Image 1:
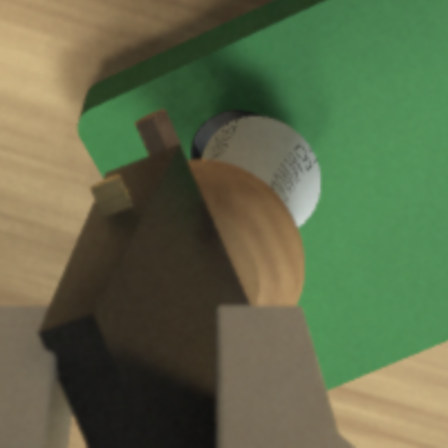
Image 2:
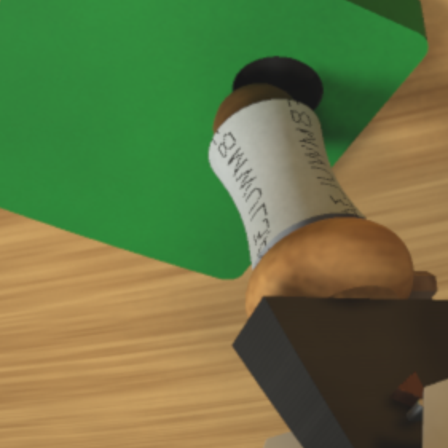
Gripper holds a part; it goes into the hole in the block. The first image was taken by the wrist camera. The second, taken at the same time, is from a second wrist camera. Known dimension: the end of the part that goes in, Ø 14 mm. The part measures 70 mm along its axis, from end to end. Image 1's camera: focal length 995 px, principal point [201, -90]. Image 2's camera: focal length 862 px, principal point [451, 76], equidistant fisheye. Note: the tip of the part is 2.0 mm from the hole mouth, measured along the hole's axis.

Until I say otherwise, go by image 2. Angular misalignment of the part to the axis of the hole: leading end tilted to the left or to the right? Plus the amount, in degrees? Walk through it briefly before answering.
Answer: Leading end at [251, 112]
50 mm back along its center line: [368, 370]
If it were straight, that would be at [244, 395]
The difference has a component of 125.2 px to the right
At about 7.99 px/mm, that's 125.2 / 7.99 = 15.7 mm
Its rear end leans asin(15.7 / 50) = 18° that way, so its leading end points to the left
So: 18° left
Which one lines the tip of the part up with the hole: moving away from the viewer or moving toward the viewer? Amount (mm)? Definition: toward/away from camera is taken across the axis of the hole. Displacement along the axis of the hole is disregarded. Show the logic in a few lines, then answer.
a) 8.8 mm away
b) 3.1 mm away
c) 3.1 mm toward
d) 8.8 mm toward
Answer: Image 2: leading end at [251, 112], hole at [277, 90]
Image 1: leading end at [270, 160], hole at [237, 153]
Let g be the gap along the axis, d the offset away from image 2's camera, and s the offset to the right in image 2
s ≈ -4.1 mm
In image 2 it looks 3.6 mm out along the axis: 0.69 g + 0.73 d + 0.02 s = 3.6
In image 1 it looks 1.4 mm out along the axis: 0.47 g - 0.65 d - 0.6 s = 1.4
Solving: g = 2.0 mm, d = 3.1 mm
So: c
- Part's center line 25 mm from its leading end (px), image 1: [231, 220]
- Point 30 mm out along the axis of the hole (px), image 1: [245, 265]
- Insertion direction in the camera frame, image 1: [0.00, -0.25, 0.97]
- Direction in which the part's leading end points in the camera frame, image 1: [0.27, -0.08, 0.96]
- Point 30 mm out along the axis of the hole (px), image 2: [275, 241]
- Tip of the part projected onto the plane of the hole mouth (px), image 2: [252, 103]
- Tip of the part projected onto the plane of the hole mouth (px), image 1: [269, 154]
